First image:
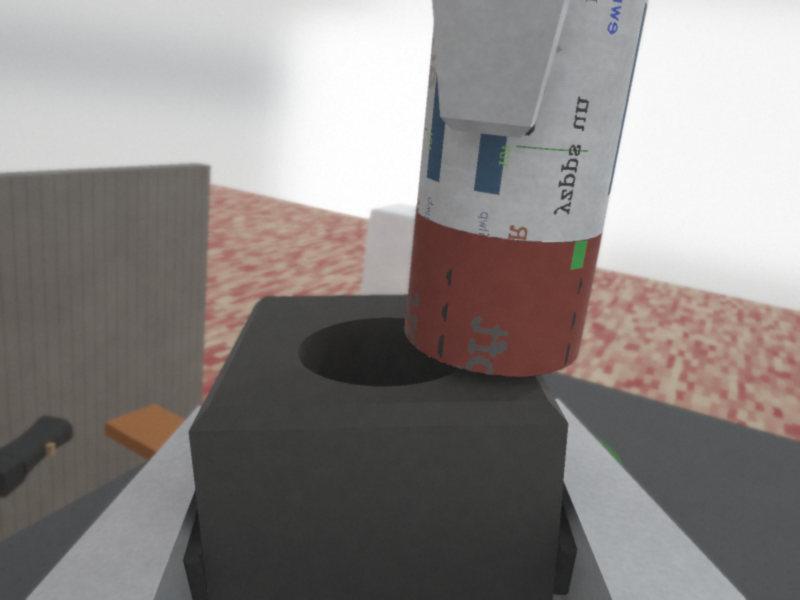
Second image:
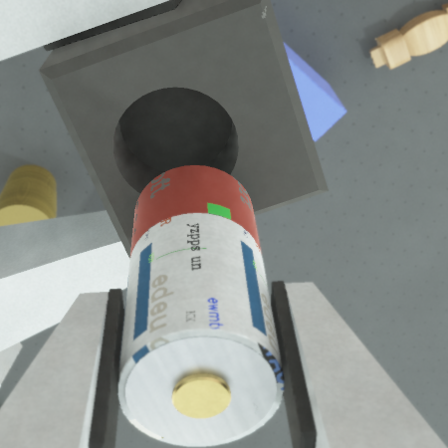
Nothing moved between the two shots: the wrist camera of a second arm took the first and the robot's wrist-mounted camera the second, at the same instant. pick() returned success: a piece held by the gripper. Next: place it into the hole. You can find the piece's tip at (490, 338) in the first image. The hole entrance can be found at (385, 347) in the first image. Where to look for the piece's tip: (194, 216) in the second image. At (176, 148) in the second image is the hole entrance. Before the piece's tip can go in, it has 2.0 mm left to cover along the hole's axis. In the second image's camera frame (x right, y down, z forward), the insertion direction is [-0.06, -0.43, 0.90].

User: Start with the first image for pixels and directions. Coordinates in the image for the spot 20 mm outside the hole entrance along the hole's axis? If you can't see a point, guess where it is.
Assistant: (384, 218)
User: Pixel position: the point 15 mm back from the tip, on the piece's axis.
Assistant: (504, 241)
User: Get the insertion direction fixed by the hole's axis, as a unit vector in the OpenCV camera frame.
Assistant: [0.00, 0.95, 0.32]
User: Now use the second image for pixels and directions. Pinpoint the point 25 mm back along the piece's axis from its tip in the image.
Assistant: (197, 289)
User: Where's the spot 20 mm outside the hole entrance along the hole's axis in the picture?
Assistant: (176, 188)
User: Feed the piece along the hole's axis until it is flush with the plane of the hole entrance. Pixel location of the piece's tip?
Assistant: (193, 211)
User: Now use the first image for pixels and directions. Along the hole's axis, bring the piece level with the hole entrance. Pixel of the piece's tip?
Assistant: (489, 350)
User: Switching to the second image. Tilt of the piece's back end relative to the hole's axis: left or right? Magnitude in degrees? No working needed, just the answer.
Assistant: 0.3° left
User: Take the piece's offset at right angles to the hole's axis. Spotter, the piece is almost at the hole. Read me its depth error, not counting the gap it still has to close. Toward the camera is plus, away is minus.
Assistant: -15.4 mm
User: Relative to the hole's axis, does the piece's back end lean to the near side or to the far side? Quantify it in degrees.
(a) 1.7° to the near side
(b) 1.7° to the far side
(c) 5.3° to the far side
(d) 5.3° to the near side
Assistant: c
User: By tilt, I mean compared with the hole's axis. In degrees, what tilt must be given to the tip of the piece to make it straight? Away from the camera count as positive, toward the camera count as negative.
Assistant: +5.3°
